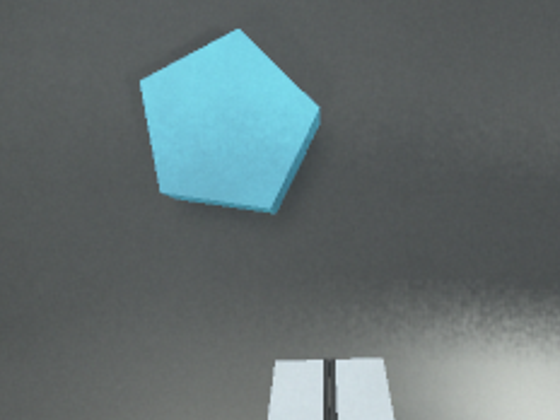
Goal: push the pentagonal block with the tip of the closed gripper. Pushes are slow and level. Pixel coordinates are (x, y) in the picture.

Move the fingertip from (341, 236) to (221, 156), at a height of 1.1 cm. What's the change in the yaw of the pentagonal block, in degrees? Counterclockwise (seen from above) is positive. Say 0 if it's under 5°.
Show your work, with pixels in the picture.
In the picture, it goes mostly left.
The center of mass is at (231, 131).
The push's line passes below the center of mass.
Pushing left, below the center of mass, turns it clockwise.
Answer: -36
